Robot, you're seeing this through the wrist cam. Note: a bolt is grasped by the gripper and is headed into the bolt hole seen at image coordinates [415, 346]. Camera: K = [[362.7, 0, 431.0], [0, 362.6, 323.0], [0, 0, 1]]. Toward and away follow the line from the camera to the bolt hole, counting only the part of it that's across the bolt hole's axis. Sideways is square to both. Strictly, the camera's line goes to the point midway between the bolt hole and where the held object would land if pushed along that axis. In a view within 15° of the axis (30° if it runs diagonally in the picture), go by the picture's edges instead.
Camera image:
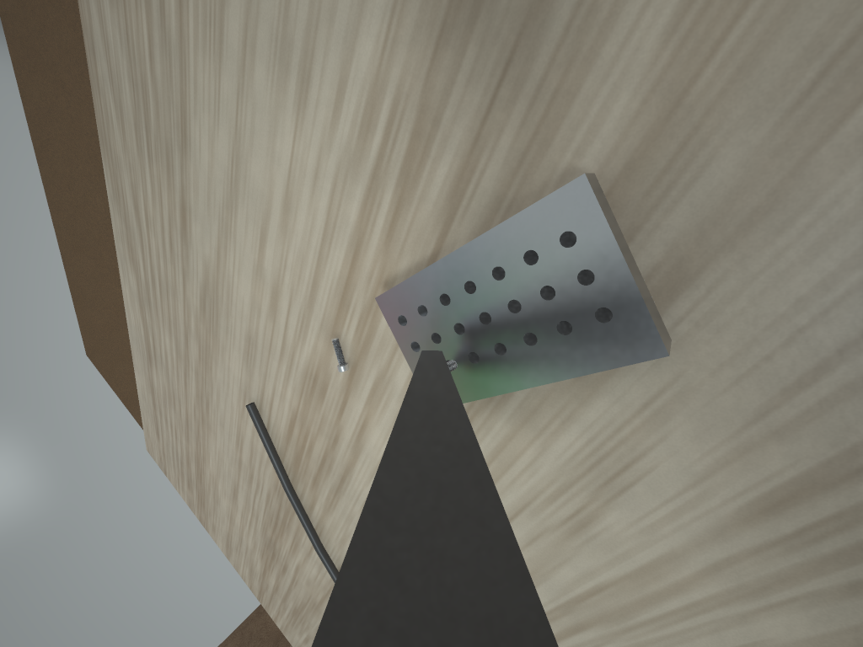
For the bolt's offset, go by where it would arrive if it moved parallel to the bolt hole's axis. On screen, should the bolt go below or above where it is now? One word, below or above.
above
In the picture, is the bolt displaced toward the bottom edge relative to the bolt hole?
Yes
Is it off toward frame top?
No
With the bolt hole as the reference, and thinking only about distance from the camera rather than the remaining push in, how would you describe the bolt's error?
Closer to the camera than the target
